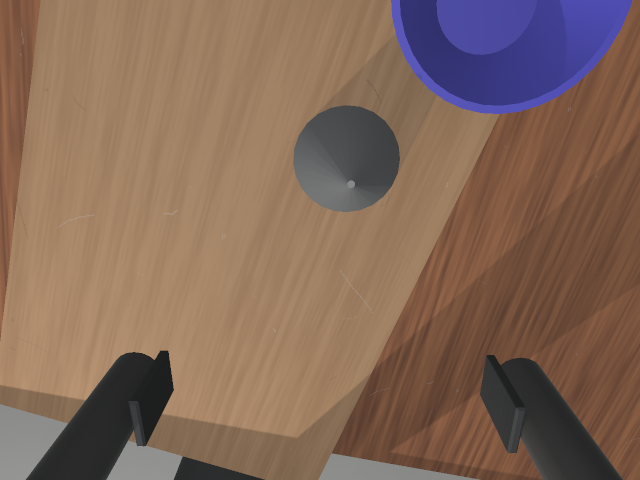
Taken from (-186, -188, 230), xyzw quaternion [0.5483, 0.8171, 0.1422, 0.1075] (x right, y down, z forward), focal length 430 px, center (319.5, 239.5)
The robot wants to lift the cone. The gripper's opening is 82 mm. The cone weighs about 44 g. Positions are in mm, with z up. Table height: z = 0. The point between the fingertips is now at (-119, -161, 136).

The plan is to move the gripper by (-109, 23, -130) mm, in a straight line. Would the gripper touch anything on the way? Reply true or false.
true

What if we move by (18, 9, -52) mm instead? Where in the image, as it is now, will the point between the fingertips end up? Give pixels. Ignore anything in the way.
(330, 329)

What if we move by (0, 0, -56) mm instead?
(327, 279)
